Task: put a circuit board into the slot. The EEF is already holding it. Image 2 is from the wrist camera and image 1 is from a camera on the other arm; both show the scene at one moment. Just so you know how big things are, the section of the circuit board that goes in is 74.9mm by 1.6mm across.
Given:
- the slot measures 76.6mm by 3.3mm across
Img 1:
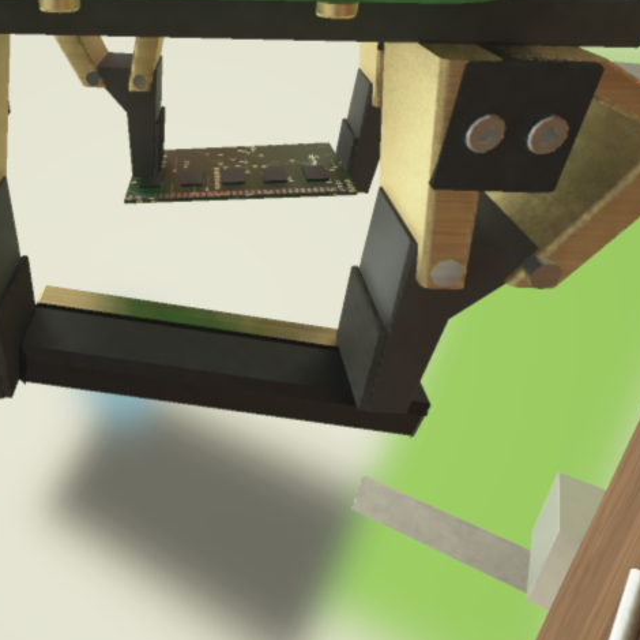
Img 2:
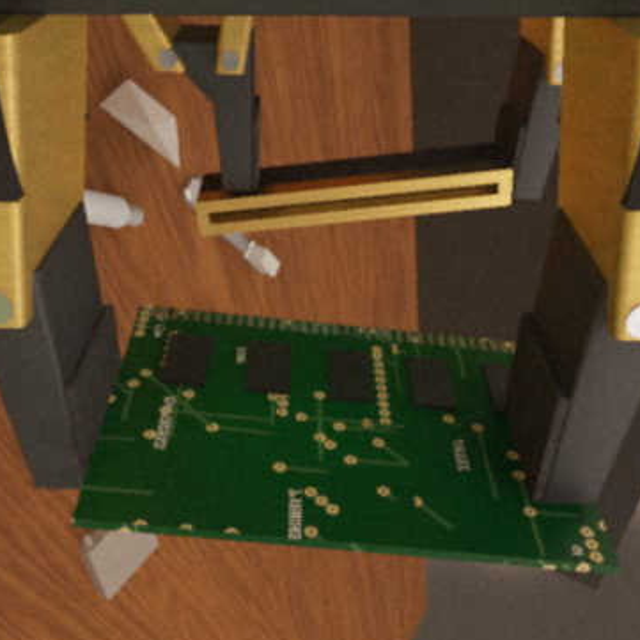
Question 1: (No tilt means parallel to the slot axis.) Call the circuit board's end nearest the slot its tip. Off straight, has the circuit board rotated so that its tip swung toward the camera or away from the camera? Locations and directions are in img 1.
Toward the camera

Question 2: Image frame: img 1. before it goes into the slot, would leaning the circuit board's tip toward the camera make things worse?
yes

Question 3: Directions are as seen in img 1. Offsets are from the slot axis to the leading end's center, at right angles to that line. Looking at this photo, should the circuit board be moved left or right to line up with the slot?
It should be moved left.

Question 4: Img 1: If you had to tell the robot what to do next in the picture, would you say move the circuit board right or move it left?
I'd say move it left.

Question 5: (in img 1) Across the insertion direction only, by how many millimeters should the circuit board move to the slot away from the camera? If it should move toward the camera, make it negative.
+1.6 mm

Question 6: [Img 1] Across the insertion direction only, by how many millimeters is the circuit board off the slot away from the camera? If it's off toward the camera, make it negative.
-1.6 mm

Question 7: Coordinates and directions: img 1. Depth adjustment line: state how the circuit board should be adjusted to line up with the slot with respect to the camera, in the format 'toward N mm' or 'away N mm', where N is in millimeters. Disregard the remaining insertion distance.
away 1.6 mm
